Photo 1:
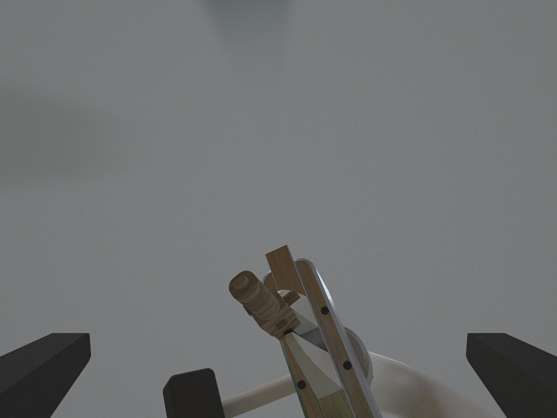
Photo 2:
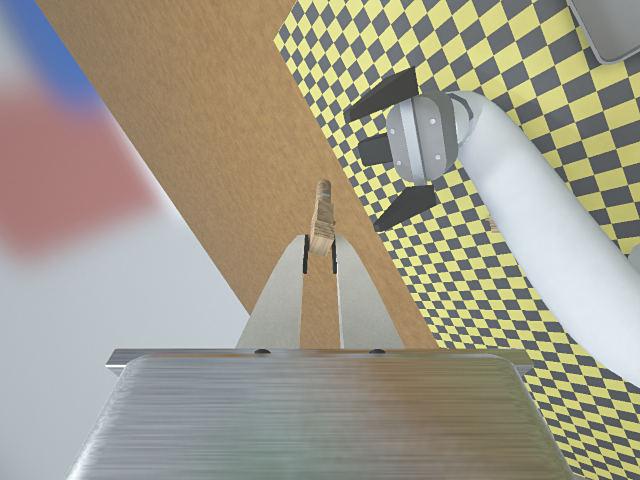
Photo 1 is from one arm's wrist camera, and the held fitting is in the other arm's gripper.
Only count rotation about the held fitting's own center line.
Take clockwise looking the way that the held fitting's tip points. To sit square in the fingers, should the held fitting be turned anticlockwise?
yes
